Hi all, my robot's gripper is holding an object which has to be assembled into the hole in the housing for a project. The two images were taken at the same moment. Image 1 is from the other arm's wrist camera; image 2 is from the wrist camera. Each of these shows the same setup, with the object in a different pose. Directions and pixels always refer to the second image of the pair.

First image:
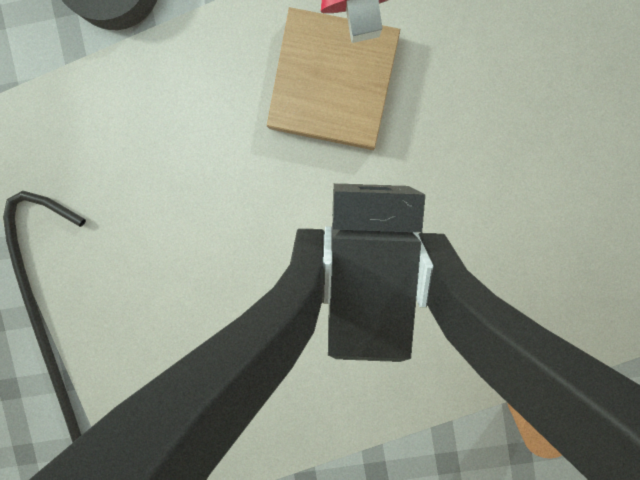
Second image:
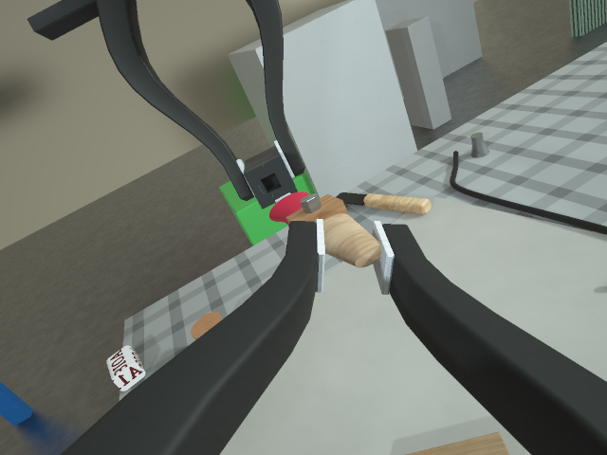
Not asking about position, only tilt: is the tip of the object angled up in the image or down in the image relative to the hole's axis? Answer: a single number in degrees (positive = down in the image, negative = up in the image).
5.4

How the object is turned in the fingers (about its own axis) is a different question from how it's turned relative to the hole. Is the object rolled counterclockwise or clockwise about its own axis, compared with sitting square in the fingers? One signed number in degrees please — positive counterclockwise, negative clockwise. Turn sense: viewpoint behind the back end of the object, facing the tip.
27.4

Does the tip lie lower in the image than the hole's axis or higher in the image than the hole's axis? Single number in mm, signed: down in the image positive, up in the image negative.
0.6

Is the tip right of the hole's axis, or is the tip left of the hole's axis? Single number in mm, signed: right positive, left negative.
3.8

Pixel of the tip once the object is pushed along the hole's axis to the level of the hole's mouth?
(280, 184)

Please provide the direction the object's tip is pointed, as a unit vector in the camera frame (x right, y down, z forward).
[-0.32, -0.22, 0.92]

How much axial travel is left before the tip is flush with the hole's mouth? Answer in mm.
28.5 mm

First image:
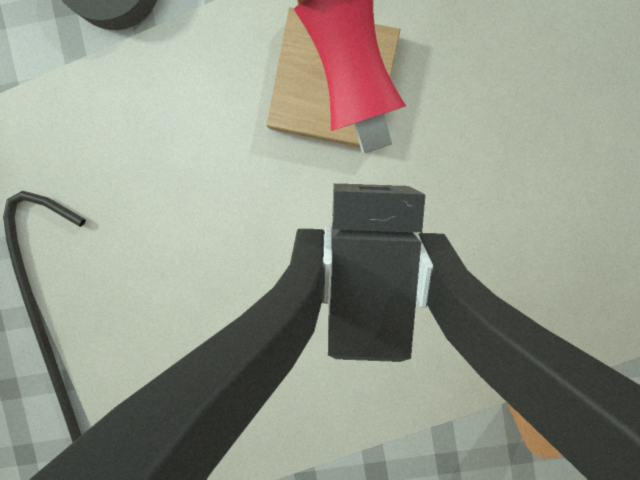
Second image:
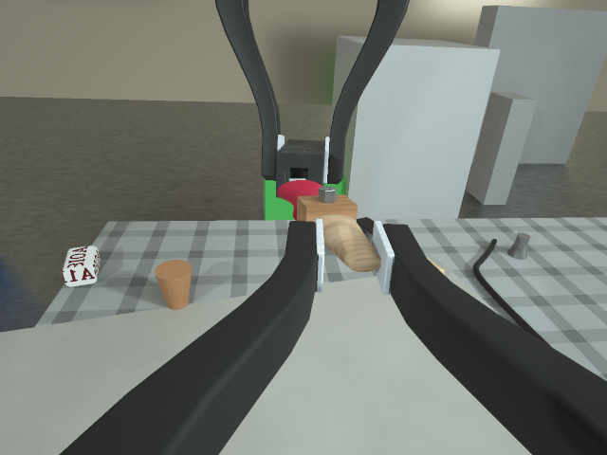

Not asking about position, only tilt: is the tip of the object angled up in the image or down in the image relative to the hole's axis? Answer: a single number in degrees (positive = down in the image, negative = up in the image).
-0.2

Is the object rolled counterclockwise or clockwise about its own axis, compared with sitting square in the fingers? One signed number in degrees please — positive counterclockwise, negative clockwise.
-0.1

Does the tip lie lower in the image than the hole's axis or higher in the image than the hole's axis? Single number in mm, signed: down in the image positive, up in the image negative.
1.6

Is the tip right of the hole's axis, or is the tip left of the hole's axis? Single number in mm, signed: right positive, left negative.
-0.1

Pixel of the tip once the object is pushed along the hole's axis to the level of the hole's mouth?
(298, 181)

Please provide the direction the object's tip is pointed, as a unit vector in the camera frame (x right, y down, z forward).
[-0.24, -0.34, 0.91]

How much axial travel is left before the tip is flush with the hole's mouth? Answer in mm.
7.7 mm

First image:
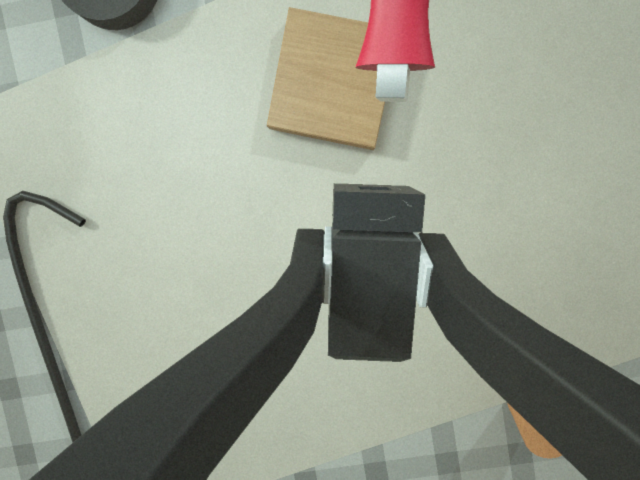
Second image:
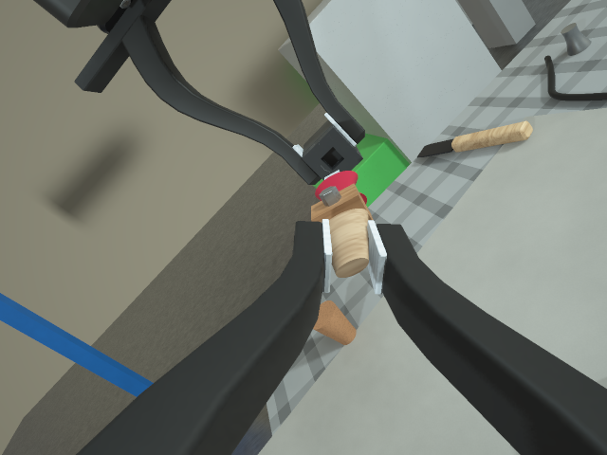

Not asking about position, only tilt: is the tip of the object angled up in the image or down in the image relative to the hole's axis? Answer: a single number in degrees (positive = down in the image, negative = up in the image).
-1.5

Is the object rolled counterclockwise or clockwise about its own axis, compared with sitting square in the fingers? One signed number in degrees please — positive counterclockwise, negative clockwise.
31.6

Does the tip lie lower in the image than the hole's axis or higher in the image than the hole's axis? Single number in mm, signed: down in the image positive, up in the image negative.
3.9

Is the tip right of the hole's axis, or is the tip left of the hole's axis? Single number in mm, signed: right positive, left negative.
0.3

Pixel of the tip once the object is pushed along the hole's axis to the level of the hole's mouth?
(333, 169)

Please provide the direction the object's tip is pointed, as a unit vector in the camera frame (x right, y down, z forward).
[0.02, -0.39, 0.92]

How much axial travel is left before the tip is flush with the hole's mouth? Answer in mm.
17.3 mm

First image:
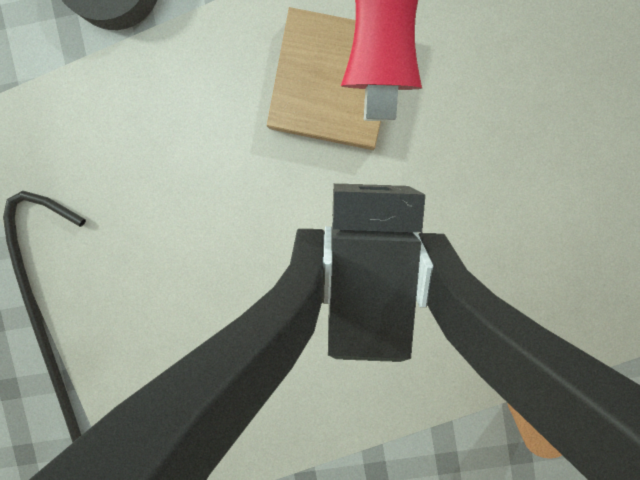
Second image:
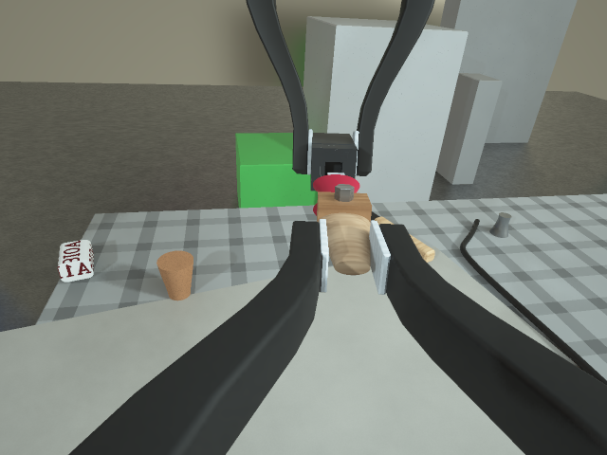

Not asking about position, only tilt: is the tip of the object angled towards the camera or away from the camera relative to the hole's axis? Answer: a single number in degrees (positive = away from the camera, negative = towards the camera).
0.0

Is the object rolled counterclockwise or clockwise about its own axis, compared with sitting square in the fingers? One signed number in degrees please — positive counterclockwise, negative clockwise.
0.0

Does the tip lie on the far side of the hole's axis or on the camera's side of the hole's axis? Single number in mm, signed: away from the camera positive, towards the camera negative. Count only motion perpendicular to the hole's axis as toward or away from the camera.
0.0

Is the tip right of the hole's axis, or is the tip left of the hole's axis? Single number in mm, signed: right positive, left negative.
0.0

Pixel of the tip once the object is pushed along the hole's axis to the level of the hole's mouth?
(333, 170)

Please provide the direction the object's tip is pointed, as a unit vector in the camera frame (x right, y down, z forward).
[0.02, -0.39, 0.92]

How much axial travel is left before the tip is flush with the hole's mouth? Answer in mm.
13.1 mm

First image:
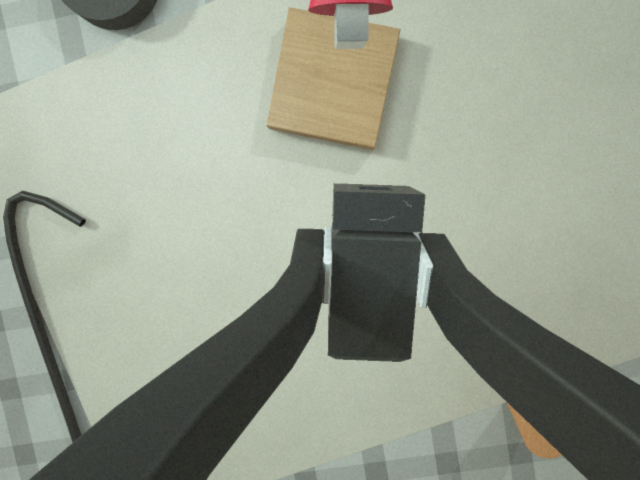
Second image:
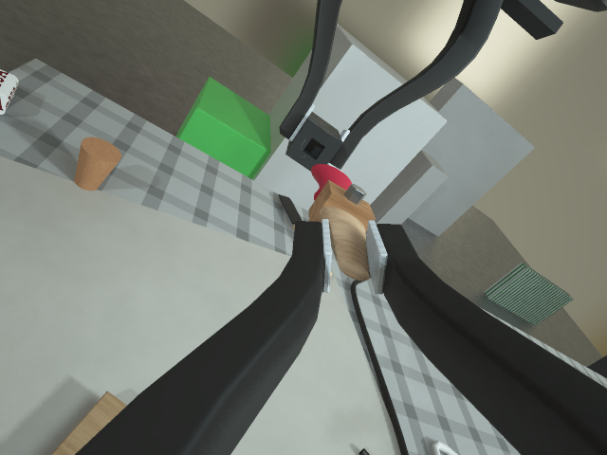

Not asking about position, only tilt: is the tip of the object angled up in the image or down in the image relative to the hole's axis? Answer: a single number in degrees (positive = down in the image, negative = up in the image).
-3.0

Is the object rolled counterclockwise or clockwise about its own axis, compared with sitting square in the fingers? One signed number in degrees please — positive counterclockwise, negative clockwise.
-29.7

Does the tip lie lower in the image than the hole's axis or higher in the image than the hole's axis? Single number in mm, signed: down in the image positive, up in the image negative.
2.8

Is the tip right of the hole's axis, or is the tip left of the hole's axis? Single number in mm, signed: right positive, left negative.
5.6

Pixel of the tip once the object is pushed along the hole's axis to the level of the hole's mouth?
(327, 156)

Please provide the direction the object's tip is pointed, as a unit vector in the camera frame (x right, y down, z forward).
[-0.01, -0.44, 0.90]

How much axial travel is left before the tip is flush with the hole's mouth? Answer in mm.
26.3 mm

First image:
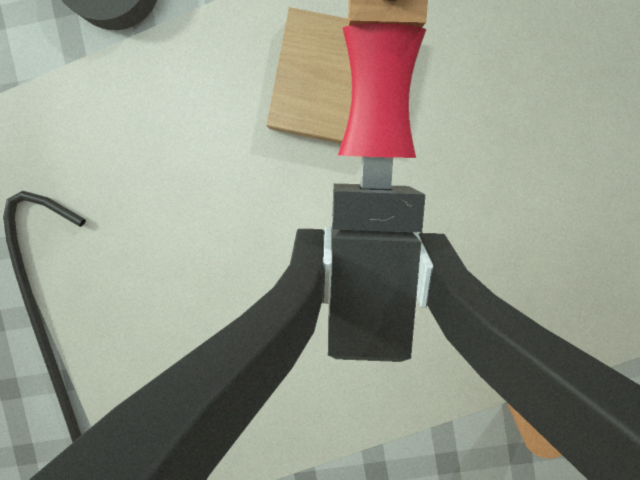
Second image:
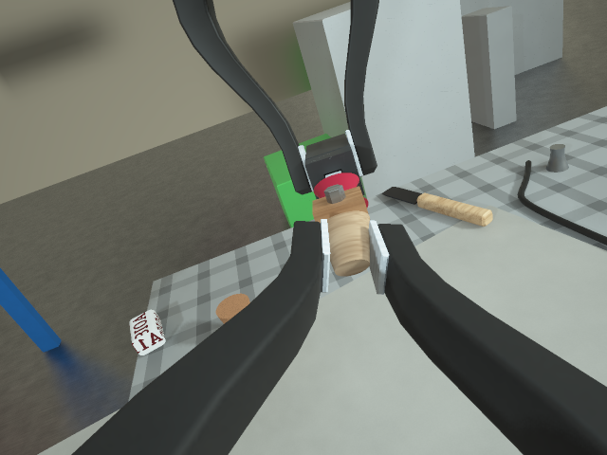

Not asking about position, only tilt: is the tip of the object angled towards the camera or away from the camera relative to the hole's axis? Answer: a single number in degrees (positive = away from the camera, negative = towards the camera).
-0.1

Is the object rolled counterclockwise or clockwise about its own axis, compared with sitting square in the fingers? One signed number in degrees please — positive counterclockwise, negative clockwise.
20.2

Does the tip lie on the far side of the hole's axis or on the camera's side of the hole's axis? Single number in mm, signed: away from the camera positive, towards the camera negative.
0.0

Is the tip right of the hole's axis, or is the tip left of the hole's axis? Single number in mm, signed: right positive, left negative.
0.0

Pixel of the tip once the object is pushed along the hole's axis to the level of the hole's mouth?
(335, 180)

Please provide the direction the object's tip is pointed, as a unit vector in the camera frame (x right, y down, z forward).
[0.02, -0.39, 0.92]

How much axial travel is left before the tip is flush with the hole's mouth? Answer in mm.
0.2 mm
